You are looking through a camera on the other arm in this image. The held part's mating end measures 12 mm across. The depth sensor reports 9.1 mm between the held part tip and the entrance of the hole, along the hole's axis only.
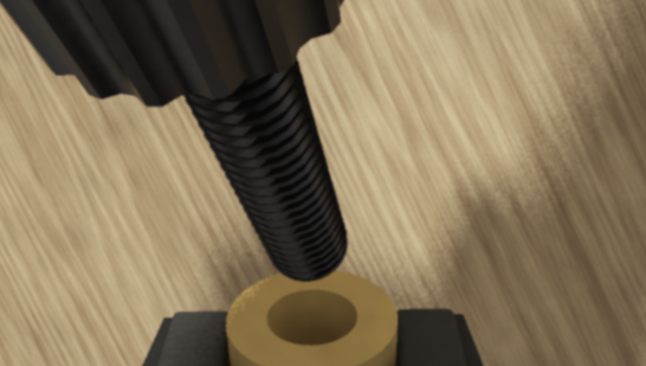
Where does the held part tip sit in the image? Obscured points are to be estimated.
x=309, y=246
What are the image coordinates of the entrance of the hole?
x=312, y=316
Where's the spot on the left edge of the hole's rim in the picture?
x=266, y=317
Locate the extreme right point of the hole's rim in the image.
x=357, y=314
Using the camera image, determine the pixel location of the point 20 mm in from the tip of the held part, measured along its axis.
x=279, y=173
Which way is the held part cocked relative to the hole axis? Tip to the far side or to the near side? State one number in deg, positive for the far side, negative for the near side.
31.2
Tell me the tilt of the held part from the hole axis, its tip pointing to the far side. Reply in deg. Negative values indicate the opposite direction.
31.2
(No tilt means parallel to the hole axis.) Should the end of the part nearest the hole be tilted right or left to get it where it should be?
left
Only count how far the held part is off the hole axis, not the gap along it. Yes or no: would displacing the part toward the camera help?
Yes
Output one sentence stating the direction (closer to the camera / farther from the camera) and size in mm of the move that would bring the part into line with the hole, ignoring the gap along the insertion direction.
Move it 4.7 mm closer to the camera.
